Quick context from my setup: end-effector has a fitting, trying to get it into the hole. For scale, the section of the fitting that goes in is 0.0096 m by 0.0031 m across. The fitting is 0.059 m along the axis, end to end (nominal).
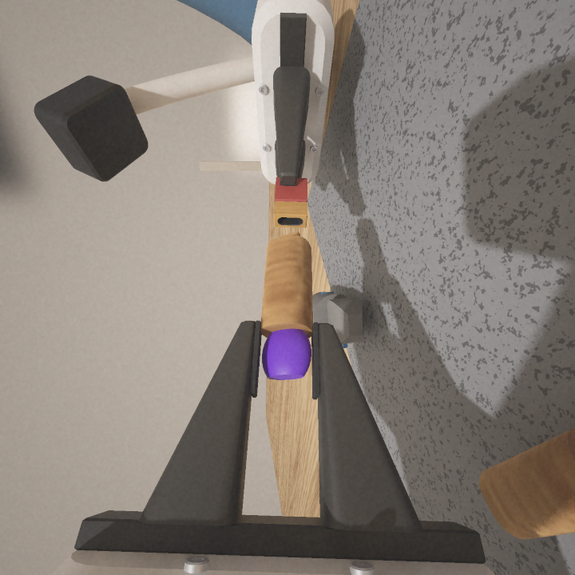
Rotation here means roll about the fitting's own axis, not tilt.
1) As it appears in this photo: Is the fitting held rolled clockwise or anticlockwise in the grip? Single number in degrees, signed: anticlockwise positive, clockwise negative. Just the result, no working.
25
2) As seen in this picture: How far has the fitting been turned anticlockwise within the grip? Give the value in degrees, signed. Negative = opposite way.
25
